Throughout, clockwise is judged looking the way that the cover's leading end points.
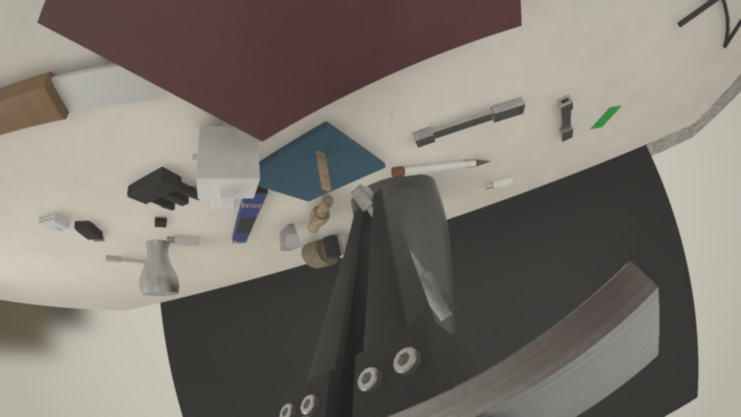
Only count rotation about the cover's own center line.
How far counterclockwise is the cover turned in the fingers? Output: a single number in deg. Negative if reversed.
0
